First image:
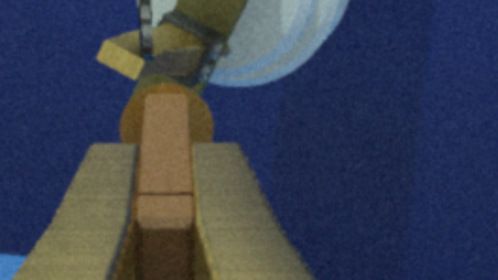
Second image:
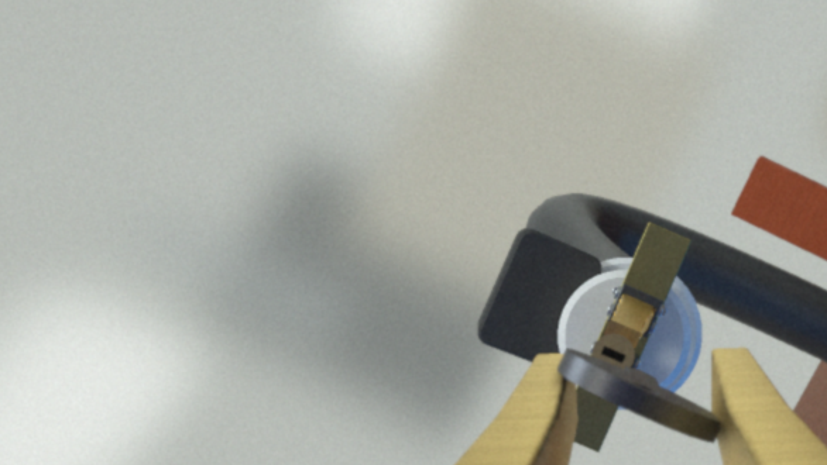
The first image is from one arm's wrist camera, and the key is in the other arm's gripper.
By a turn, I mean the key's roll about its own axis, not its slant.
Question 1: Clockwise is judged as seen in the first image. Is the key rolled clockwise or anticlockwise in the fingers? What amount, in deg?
Anticlockwise, 27°
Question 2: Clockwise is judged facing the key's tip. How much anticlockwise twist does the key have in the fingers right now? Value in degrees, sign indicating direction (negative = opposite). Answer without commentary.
27
